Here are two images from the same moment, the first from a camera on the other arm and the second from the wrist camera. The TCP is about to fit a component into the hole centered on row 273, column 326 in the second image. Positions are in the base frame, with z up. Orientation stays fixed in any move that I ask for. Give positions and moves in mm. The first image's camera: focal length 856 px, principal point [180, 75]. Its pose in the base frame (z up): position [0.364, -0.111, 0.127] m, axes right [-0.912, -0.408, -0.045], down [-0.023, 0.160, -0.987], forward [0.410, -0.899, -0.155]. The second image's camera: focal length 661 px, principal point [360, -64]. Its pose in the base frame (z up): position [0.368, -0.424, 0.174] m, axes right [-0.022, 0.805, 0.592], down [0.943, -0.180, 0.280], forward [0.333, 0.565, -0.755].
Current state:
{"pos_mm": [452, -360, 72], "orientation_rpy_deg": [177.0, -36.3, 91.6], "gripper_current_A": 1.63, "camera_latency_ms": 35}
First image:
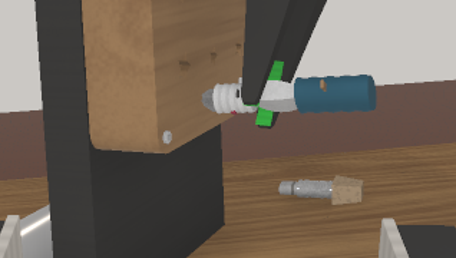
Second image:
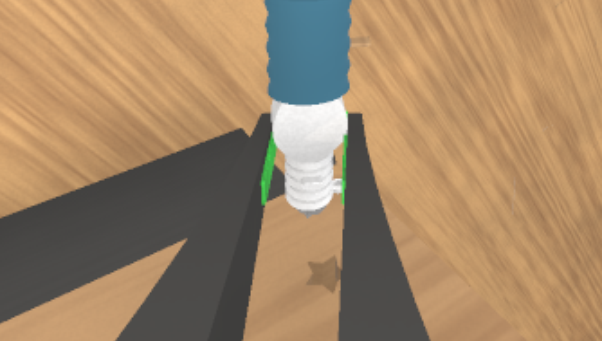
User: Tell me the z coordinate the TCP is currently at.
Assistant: 72
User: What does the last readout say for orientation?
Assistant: [177.0, -36.3, 91.6]
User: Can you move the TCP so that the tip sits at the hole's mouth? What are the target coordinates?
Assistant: [459, -362, 82]
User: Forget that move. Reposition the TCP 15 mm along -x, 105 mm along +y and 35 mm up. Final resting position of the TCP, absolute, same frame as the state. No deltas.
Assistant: [437, -255, 107]
